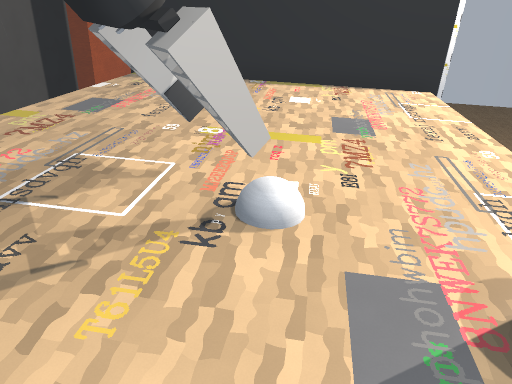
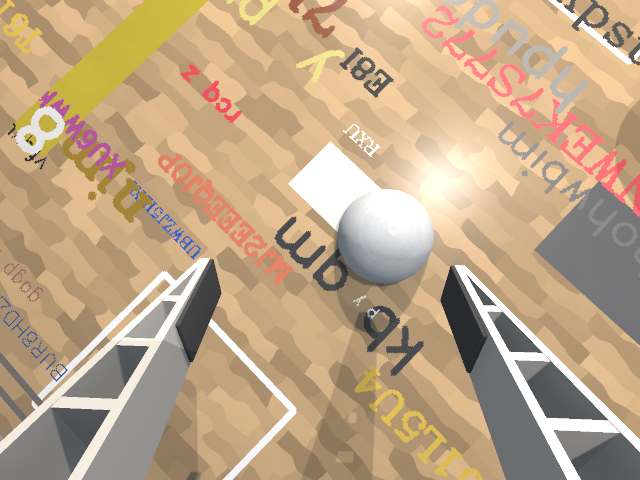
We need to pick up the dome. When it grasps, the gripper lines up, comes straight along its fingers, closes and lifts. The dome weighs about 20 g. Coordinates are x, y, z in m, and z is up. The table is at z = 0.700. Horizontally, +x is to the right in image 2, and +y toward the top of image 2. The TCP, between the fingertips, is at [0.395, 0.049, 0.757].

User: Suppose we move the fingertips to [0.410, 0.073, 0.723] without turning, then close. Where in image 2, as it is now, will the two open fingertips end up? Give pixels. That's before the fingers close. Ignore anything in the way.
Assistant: [275, 223] and [450, 227]

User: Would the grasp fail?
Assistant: Yes.

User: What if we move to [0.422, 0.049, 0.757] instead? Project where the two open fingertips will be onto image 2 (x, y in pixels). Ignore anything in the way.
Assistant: [290, 276] and [521, 283]

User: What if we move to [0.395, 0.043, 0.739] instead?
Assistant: [232, 291] and [429, 297]

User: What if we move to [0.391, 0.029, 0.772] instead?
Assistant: [184, 343] and [450, 353]
